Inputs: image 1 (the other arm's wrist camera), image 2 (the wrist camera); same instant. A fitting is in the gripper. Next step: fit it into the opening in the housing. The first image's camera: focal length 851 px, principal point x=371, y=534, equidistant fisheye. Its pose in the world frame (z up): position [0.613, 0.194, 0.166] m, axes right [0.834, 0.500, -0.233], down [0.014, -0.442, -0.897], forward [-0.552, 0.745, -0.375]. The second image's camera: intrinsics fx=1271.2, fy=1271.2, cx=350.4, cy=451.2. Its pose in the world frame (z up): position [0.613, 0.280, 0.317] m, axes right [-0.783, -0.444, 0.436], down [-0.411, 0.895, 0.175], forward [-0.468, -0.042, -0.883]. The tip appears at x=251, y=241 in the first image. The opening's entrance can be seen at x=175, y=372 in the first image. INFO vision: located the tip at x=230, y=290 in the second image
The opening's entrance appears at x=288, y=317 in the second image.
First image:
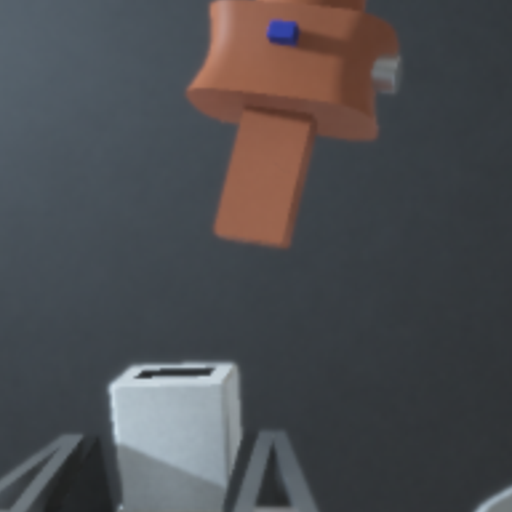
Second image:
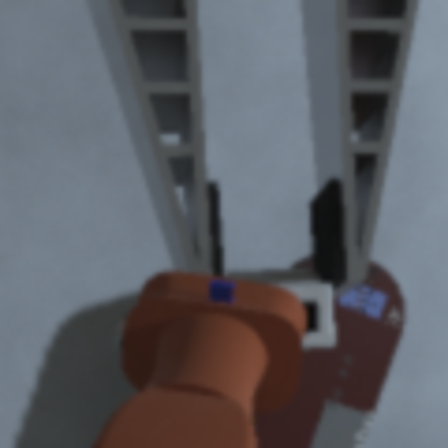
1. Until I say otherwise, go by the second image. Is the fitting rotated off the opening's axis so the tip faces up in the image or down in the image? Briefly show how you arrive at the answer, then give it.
Tip at x=230, y=290
30 mm back along its center line: x=206, y=375
If it were straight, that would be at x=265, y=305
The difference has a component of 70.2 px down in the image
At about 9.5 px/mm, that's 70.2 / 9.5 = 7.4 mm
Its tail end leans asin(7.4 / 30) = 14° that way, so its tip points up in the image
=> up

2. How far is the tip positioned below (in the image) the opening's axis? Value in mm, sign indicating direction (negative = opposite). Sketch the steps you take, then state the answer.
Tip at x=230, y=290, opening at x=288, y=317
Gap along the axis ≈ 14.7 mm
Pushed straight in, it lands at x=217, y=285
Its miss has a component of 33.6 px up in the image
Scale that way ≈ 7.2 px/mm
Offset = 33.6 / 7.2 = 4.7 mm
=> -4.7

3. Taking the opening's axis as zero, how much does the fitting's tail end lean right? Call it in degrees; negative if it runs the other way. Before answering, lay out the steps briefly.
Tip at x=230, y=290
30 mm back along its center line: x=206, y=375
If it were straight, that would be at x=265, y=305
The difference has a component of 58.8 px left
At about 9.47 px/mm, that's 58.8 / 9.47 = 6.2 mm
Its tail end leans asin(6.2 / 30) = 12° that way, so its tip points right
=> -12

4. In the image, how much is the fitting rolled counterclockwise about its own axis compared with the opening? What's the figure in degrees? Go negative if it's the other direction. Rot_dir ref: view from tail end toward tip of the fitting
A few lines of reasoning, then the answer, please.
Across its tip, its midline runs from x=202, y=286 to x=258, y=294
Matched to the opening, that would run from x=202, y=290 to x=259, y=290
So it's rolled about 9° clockwise
=> -9
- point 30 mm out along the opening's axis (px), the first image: x=163, y=101
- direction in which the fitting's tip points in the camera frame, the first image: [-0.21, 0.96, 0.17]
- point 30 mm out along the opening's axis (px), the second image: x=330, y=336
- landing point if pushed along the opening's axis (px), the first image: x=255, y=381
